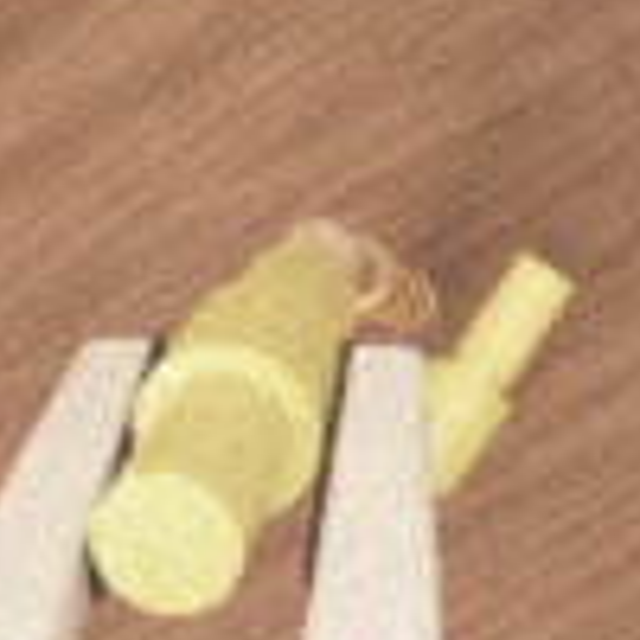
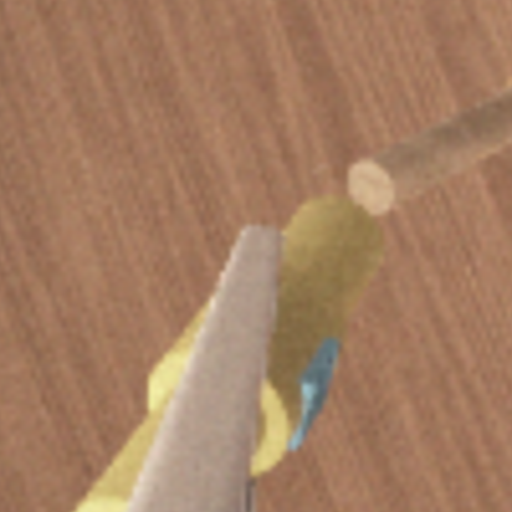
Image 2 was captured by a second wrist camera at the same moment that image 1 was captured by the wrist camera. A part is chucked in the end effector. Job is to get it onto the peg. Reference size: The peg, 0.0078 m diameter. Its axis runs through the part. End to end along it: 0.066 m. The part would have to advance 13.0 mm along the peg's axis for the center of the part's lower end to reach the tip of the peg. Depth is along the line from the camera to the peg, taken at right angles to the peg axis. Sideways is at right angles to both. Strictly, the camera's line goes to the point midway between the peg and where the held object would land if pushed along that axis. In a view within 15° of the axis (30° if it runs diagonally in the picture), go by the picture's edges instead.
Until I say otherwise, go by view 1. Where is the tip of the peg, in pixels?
(316, 252)

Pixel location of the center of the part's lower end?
(300, 298)

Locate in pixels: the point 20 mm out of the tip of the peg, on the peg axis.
(294, 239)

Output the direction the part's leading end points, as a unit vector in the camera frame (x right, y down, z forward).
[0.04, -0.08, 1.00]

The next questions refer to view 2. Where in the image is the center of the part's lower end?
(339, 238)

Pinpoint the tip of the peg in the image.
(362, 191)

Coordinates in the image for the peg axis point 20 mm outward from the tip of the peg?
(271, 238)

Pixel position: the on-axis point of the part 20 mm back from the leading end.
(286, 314)

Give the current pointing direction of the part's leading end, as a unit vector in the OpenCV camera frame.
[0.24, -0.30, 0.92]

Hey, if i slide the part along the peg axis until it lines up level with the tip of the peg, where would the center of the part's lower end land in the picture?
(396, 207)

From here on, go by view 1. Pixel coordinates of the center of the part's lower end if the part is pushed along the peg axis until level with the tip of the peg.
(314, 302)

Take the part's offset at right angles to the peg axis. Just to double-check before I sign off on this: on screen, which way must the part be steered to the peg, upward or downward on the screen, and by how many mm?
Upward, 6 mm

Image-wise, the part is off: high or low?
Low

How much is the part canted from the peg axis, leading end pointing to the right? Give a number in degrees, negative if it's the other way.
2

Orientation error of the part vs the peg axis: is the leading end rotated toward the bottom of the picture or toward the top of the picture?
up
